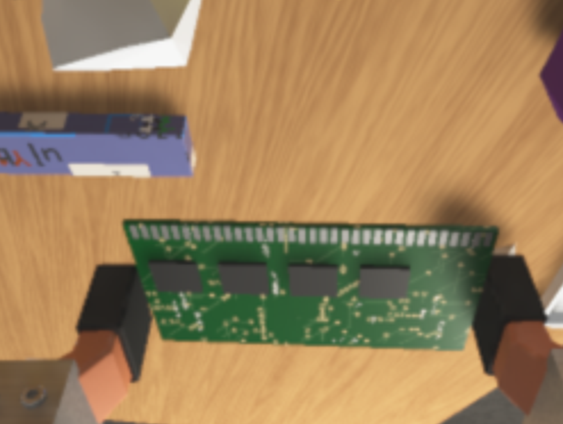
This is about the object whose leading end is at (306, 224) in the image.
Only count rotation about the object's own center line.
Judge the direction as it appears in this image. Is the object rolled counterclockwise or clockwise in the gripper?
Clockwise
